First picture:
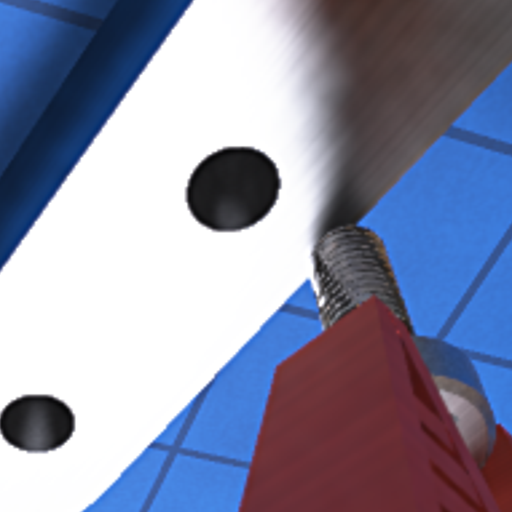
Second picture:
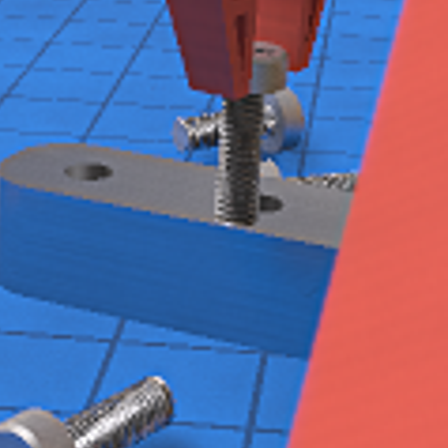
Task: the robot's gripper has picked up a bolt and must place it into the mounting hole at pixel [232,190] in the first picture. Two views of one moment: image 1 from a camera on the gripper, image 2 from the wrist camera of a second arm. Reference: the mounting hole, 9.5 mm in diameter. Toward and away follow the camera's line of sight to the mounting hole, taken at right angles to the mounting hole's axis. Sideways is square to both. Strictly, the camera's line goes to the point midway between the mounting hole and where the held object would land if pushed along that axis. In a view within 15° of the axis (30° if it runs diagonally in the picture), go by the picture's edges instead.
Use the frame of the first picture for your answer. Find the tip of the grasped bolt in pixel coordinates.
(346, 258)
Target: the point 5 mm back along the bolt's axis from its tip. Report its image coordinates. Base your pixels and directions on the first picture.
(354, 285)
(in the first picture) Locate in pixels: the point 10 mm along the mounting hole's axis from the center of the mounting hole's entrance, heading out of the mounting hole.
(245, 246)
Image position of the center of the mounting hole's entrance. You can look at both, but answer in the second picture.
(258, 203)
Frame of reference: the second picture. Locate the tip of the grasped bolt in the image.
(236, 220)
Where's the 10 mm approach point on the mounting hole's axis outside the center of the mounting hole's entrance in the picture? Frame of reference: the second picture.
(260, 151)
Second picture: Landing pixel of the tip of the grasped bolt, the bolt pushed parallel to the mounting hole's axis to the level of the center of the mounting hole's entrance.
(235, 230)
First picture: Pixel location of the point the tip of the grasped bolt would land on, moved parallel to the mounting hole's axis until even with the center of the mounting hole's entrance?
(343, 248)
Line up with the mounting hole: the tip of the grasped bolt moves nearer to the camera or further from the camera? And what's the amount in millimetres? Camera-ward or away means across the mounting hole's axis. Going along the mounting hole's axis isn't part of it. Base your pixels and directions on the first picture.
10.7 mm nearer
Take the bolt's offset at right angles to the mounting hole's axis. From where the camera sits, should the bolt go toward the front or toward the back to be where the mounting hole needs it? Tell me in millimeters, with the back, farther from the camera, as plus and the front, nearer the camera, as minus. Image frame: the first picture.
-10.7 mm
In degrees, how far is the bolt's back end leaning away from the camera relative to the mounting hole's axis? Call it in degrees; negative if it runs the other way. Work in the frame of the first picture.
-2
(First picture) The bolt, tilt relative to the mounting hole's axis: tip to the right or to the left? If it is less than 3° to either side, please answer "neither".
neither
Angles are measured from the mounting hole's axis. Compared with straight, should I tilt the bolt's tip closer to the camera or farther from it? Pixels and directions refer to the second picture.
Farther from the camera.
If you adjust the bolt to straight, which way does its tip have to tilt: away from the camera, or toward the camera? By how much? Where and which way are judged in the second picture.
Away from the camera, 2 degrees
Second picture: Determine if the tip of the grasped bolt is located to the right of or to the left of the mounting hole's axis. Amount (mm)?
4.0 mm left
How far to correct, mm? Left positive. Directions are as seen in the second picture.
-4.0 mm
